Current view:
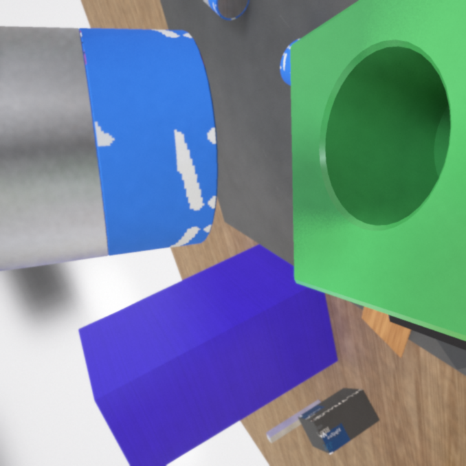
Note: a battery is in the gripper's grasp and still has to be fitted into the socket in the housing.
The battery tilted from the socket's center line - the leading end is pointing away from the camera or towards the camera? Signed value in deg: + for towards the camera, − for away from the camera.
4
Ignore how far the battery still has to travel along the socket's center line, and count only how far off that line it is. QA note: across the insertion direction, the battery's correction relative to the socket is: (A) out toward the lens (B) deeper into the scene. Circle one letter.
B
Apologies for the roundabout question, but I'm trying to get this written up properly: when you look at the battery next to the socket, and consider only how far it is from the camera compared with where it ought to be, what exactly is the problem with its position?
It's too close to the camera
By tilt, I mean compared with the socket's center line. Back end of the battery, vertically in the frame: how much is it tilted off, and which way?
4°, down
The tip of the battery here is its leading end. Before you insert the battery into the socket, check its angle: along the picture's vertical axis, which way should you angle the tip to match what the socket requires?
Down
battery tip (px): [189, 142]
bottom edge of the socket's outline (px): [364, 224]
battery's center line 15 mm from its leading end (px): [64, 150]
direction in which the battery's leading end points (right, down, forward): [0.94, -0.13, 0.31]
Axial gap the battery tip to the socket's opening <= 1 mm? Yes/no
no
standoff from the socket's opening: 31.0 mm
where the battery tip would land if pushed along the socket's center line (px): [378, 146]
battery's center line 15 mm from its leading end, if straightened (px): [63, 140]
